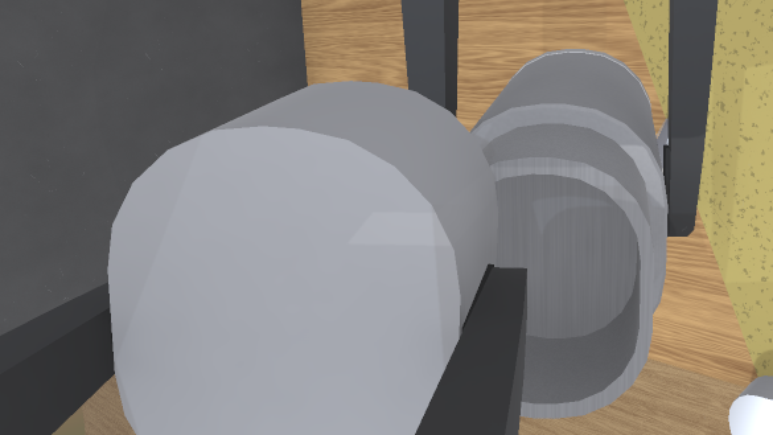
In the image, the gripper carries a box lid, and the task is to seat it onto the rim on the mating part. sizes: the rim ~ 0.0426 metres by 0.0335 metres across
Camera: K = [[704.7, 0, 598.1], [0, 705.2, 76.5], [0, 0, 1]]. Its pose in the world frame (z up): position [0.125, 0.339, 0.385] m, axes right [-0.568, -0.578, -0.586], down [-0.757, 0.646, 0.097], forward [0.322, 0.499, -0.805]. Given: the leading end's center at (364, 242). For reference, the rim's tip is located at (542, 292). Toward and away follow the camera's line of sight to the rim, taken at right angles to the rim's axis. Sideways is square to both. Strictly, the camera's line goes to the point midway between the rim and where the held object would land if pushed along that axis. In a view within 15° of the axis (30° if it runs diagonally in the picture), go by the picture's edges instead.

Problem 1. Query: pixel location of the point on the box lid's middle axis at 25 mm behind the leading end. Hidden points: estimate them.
(287, 332)
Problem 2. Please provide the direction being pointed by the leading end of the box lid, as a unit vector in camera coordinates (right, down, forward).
[0.03, -0.19, 0.98]
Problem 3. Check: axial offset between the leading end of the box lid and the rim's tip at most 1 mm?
yes
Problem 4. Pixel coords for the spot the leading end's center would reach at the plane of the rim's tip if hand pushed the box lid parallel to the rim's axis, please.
(365, 241)
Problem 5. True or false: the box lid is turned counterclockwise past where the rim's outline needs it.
False
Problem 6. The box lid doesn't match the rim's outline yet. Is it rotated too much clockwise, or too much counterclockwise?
It's rotated too much clockwise.
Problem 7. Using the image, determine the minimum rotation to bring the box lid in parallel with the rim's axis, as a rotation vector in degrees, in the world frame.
[0, 0, 0]
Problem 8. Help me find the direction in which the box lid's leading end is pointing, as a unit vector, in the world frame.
[0.44, 0.35, -0.82]
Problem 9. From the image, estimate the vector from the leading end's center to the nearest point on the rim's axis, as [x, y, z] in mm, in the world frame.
[-20.9, -9.9, -15.4]
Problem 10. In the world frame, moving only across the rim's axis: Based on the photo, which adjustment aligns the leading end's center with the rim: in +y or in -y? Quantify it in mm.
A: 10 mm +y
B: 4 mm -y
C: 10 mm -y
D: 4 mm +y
C
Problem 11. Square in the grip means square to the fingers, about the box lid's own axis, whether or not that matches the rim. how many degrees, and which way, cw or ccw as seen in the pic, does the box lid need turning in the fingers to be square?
3° ccw
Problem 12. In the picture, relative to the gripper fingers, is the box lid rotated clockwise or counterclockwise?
It's rotated clockwise.
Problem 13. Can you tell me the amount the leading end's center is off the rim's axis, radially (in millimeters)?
28 mm
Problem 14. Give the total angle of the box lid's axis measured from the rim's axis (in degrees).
0 deg
